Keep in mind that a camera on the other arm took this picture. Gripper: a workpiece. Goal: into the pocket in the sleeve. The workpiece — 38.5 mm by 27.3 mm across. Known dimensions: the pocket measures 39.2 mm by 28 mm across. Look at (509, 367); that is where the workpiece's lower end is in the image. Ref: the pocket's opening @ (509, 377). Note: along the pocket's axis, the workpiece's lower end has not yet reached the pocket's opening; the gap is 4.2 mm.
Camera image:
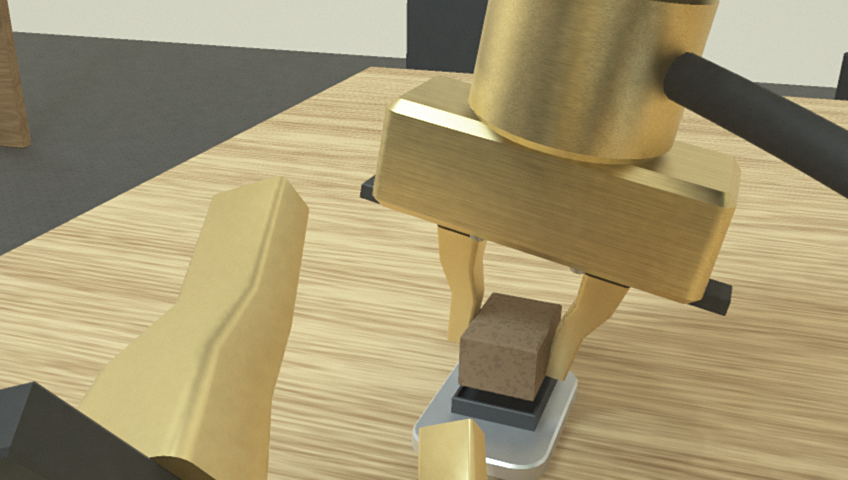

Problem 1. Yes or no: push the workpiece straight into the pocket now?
Yes. It's lined up and straight, so push it straight in.
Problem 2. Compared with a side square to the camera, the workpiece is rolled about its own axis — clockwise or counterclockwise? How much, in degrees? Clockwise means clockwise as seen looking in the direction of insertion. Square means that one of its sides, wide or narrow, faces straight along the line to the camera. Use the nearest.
14 deg clockwise
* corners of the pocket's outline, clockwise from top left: (488, 346), (558, 360), (532, 413), (456, 396)
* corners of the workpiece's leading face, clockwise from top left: (490, 338), (555, 351), (531, 401), (460, 385)
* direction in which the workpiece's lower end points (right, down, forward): [-0.02, 0.92, 0.39]
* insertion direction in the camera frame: [-0.02, 0.92, 0.38]
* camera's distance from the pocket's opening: 31.8 cm
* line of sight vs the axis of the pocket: 59 deg
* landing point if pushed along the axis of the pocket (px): (509, 377)
